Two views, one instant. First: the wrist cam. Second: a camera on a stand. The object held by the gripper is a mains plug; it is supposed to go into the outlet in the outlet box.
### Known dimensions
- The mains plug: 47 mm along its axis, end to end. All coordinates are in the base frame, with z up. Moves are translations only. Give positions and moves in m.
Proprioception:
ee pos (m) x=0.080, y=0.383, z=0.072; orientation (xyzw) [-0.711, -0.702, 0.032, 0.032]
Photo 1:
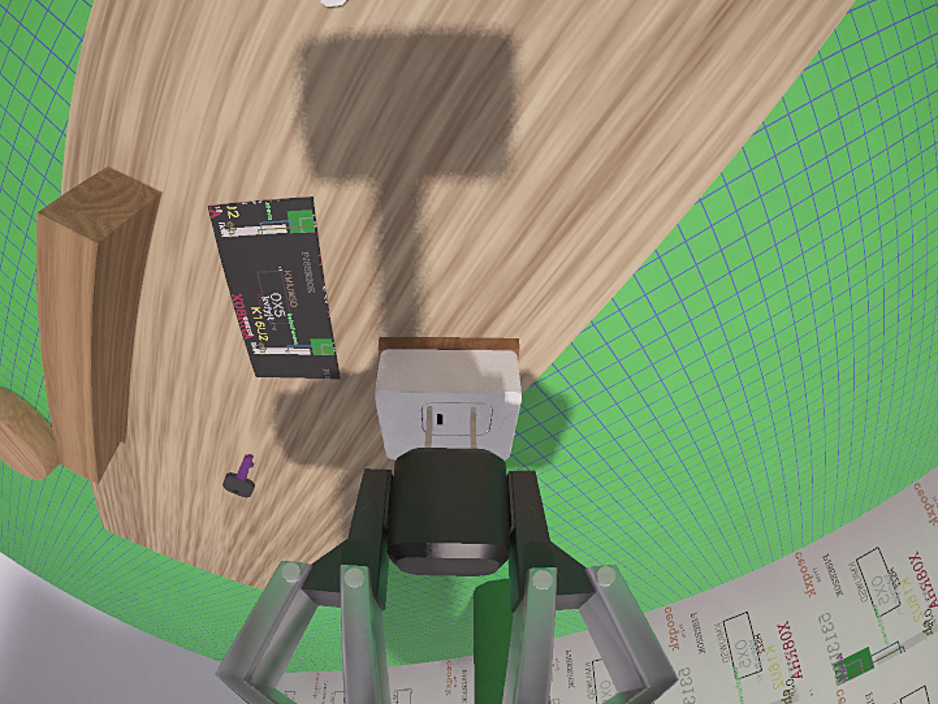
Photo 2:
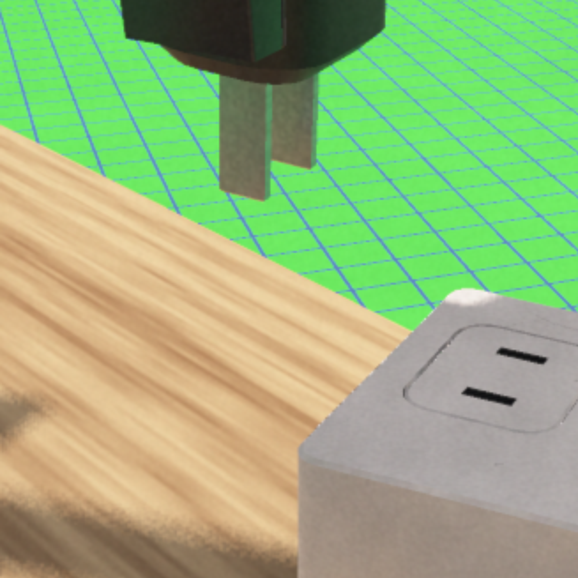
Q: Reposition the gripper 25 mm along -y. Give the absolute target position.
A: x=0.080, y=0.358, z=0.072
